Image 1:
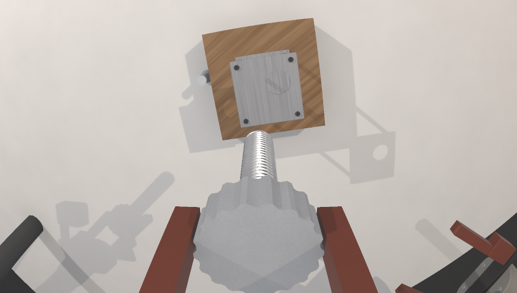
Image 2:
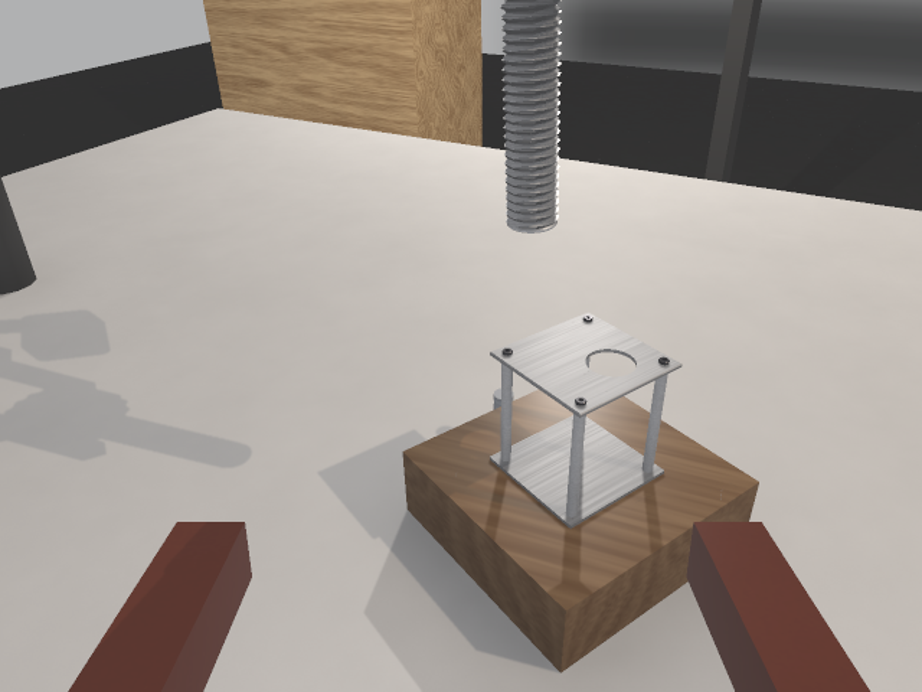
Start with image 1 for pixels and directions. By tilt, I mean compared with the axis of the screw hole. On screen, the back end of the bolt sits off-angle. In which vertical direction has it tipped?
Down
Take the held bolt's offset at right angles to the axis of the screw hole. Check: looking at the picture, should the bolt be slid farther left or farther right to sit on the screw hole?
Farther right
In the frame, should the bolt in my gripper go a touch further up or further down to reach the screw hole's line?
up
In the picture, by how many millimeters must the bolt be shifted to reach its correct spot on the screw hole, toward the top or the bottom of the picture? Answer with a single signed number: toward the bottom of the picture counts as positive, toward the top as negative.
-31 mm
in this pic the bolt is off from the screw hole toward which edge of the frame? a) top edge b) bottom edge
b
